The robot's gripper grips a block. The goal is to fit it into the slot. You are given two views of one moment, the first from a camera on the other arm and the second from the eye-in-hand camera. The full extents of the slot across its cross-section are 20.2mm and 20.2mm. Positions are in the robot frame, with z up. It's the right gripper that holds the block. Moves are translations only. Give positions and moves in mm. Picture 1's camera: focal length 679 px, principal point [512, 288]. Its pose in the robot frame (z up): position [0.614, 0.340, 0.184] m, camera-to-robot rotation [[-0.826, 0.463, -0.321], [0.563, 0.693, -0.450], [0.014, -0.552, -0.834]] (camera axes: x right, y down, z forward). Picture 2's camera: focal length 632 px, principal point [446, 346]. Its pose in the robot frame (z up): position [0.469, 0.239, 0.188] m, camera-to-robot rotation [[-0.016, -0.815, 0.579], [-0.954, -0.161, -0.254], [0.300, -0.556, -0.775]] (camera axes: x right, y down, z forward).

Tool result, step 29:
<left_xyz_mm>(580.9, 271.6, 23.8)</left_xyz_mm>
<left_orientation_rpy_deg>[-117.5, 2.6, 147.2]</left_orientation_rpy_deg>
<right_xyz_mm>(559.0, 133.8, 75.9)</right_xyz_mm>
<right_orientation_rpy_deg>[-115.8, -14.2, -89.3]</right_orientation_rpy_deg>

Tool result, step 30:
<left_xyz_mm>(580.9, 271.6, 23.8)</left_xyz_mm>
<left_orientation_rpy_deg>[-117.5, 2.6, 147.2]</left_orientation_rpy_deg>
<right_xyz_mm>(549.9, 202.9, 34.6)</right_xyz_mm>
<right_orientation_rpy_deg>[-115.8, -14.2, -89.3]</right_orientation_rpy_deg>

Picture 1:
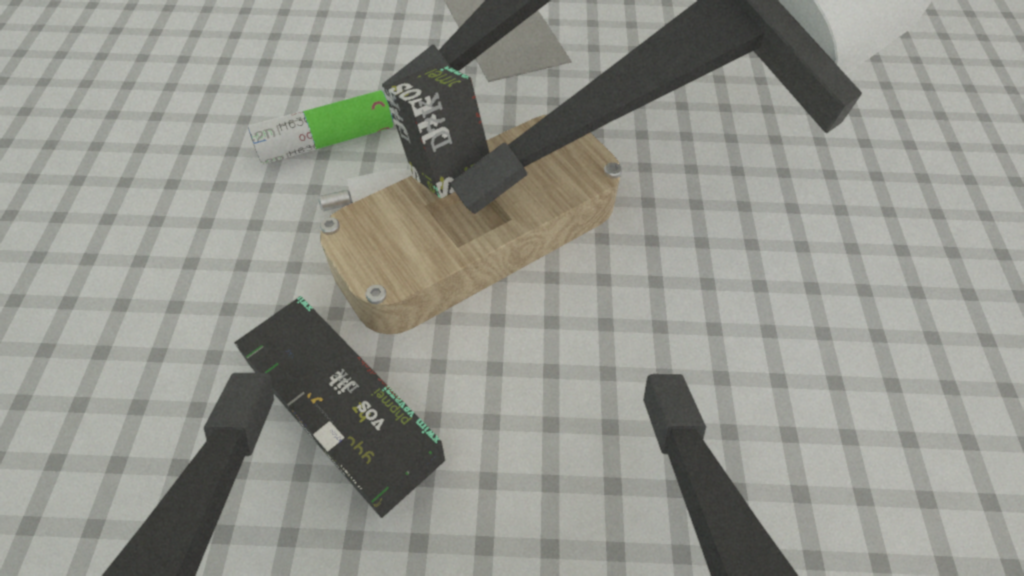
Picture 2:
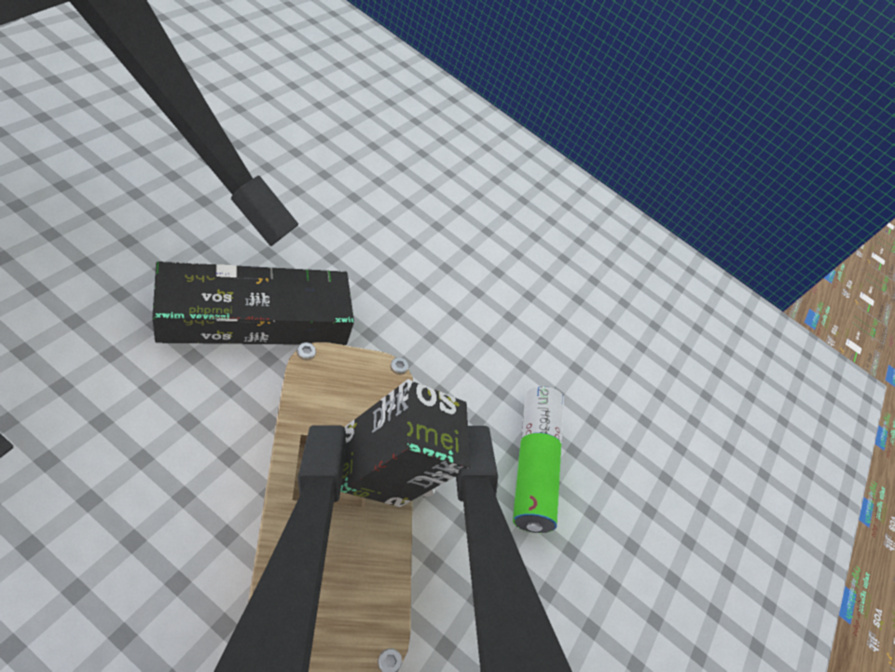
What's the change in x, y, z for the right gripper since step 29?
(-9.1, 69.1, -41.3)

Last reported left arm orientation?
[-117.5, 2.6, 147.2]

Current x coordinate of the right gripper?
549.9 mm

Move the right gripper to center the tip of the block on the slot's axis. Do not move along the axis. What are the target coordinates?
(551.0, 212.9, 34.6)

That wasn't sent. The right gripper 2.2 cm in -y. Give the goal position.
(549.9, 180.9, 34.6)
